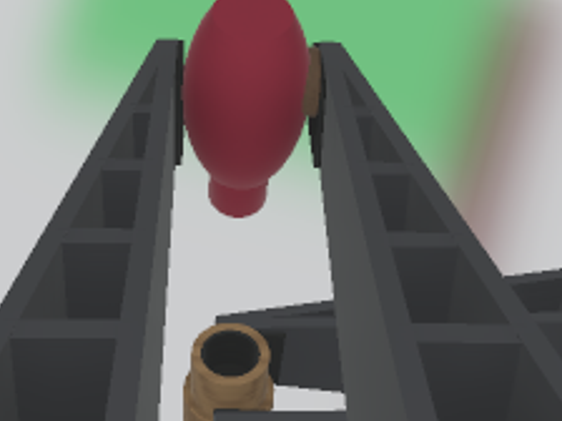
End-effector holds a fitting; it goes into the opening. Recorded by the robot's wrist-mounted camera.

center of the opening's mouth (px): x=230, y=353
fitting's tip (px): x=237, y=195
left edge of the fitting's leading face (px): x=209, y=194
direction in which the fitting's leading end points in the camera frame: [-0.05, 0.71, 0.70]
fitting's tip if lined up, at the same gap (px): x=237, y=210
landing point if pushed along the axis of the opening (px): x=230, y=337
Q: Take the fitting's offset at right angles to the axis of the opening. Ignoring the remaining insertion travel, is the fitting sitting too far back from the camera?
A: Yes.
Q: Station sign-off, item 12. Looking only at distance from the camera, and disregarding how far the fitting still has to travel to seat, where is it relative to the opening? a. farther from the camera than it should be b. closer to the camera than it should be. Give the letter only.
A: a
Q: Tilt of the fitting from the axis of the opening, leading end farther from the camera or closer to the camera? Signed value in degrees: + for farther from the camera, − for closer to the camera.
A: 10
